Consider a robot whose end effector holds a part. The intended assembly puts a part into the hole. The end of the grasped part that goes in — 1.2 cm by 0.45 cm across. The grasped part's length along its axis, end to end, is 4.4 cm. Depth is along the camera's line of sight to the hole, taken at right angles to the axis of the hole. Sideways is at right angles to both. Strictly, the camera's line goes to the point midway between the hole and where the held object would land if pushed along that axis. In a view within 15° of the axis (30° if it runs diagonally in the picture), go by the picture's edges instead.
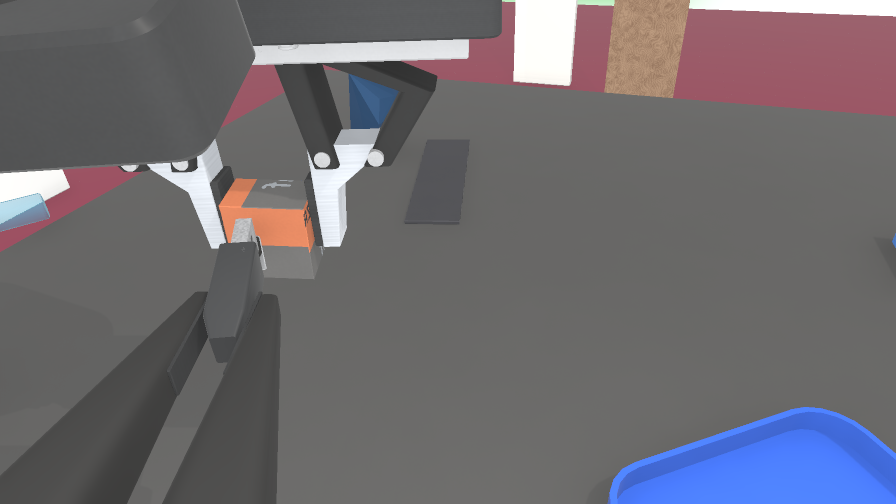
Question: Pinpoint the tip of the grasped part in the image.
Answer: (247, 234)
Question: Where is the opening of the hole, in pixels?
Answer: (254, 252)
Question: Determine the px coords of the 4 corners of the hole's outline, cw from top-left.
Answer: (242, 235), (258, 236), (265, 269), (249, 268)
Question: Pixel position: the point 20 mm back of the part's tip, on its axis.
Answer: (239, 280)
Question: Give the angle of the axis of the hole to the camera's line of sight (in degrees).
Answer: 42
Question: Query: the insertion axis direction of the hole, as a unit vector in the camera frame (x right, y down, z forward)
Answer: [0.04, -0.60, 0.80]
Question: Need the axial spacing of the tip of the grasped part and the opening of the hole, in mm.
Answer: 3.1
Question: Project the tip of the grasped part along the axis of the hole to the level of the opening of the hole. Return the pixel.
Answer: (250, 228)
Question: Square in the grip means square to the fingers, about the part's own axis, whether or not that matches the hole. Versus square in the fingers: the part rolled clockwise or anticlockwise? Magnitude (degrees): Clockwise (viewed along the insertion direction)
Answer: 0°
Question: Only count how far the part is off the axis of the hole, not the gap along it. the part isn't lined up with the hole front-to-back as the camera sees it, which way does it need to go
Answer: back, away from the camera
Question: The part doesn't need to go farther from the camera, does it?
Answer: Yes, it does.
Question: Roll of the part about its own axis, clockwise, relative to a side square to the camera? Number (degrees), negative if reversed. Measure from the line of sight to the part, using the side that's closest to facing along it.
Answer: -18
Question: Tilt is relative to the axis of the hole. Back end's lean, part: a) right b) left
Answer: a
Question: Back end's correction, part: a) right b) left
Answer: b
